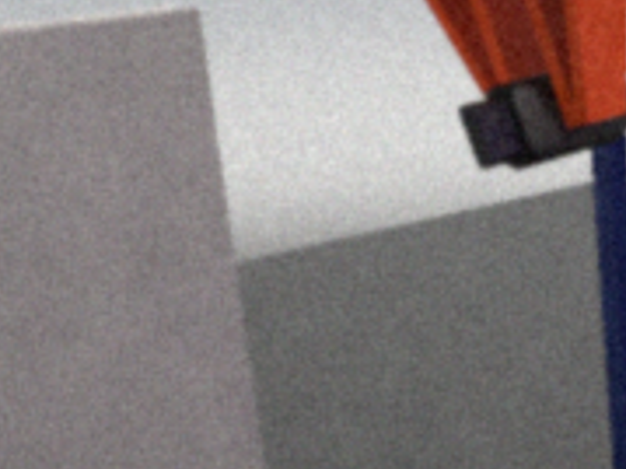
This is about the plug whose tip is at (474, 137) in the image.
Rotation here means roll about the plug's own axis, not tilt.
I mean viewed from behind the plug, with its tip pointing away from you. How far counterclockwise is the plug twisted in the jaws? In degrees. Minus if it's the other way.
-5.8
